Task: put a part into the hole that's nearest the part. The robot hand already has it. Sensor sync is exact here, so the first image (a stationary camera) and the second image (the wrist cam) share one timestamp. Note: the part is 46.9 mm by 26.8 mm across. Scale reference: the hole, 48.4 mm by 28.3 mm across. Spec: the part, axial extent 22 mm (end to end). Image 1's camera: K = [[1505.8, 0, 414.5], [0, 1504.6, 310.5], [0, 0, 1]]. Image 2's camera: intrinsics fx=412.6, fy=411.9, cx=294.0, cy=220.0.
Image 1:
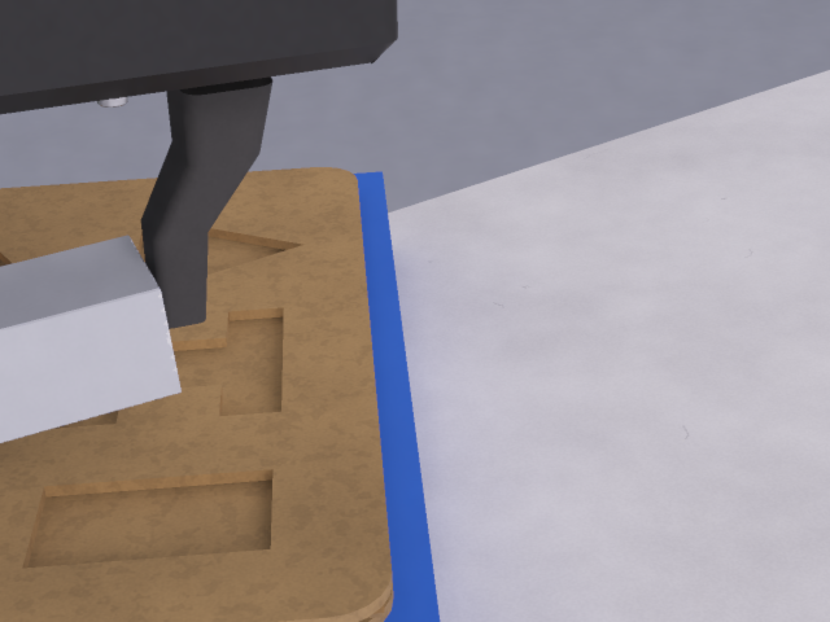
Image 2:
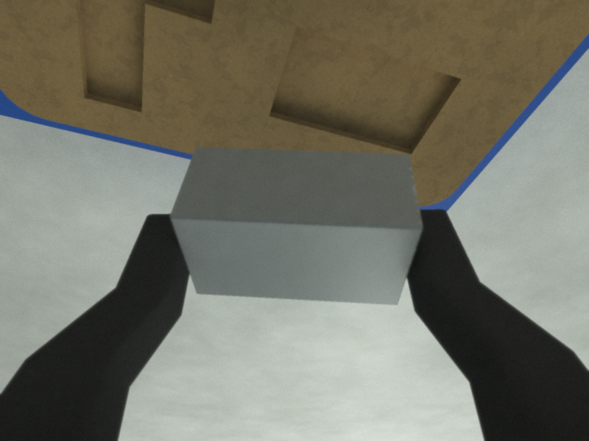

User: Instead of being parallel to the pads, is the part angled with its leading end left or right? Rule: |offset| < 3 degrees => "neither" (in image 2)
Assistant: right

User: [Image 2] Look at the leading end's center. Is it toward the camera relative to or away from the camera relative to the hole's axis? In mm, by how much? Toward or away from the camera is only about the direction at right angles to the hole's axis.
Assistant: 2.0 mm away

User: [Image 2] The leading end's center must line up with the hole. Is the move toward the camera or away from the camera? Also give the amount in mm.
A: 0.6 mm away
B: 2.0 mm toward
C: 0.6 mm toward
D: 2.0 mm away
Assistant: B

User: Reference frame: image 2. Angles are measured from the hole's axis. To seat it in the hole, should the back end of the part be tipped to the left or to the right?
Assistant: right

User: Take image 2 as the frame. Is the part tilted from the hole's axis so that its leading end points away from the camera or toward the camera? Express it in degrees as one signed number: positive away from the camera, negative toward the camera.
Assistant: +1

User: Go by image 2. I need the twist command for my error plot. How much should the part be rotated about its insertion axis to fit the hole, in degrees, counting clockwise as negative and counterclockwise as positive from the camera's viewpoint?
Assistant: -18°
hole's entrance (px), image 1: [153, 516]
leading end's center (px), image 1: [43, 395]
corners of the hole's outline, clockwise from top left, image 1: [44, 486], [272, 469], [270, 549], [22, 568]
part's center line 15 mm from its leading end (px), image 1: [25, 325]
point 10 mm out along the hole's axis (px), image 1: [146, 475]
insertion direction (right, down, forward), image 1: [0.04, 0.88, 0.46]
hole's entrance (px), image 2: [361, 98]
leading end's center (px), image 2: [301, 193]
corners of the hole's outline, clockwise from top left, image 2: [296, 26], [461, 79], [411, 154], [268, 116]
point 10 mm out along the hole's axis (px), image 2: [364, 118]
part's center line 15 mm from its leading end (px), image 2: [297, 240]
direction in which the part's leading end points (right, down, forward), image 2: [0.07, -0.74, 0.67]
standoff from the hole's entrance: 35.5 mm
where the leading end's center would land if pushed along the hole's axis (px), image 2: [302, 110]
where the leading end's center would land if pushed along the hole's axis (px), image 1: [72, 548]

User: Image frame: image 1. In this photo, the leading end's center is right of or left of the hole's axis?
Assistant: left

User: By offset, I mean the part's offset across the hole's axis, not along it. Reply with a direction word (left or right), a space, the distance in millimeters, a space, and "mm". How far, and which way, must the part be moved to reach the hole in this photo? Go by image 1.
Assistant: right 16.7 mm
